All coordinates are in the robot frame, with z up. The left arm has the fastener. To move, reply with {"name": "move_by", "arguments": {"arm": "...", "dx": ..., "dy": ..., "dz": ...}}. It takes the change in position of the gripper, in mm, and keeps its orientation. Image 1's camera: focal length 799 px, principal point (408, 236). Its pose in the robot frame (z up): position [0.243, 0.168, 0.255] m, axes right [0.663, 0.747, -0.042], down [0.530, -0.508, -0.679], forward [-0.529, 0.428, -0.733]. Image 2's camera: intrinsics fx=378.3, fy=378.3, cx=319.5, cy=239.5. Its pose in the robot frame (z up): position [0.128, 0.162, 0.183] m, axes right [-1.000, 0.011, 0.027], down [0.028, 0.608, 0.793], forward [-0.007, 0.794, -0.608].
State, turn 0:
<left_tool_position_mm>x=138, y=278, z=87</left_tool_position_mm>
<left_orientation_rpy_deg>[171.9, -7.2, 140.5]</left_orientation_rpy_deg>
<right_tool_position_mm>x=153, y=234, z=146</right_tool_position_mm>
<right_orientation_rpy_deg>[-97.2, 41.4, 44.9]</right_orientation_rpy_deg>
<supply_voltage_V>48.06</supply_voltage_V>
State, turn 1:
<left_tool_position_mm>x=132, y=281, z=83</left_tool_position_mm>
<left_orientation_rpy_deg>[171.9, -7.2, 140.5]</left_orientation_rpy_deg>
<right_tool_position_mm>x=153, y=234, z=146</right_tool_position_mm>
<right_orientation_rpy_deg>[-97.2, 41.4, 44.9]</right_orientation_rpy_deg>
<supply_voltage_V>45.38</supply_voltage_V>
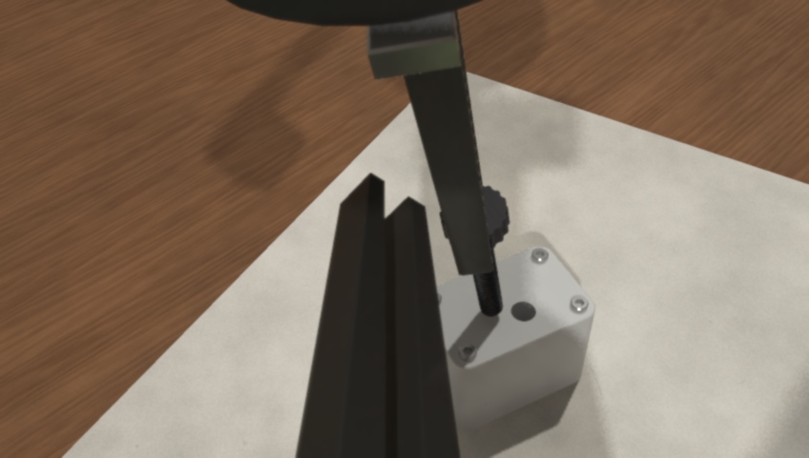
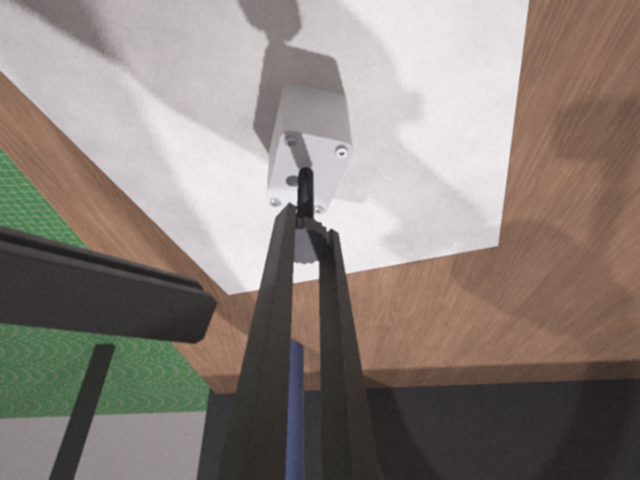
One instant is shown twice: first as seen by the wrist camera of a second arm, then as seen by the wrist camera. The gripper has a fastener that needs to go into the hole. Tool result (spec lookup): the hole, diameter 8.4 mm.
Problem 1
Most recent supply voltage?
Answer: 45.38 V
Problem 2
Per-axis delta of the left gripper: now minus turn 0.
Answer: x=-6, y=3, z=-4
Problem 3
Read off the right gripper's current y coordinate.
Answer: 234
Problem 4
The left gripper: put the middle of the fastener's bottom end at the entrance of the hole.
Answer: {"name": "move_by", "arguments": {"arm": "left", "dx": 7, "dy": 8, "dz": -4}}
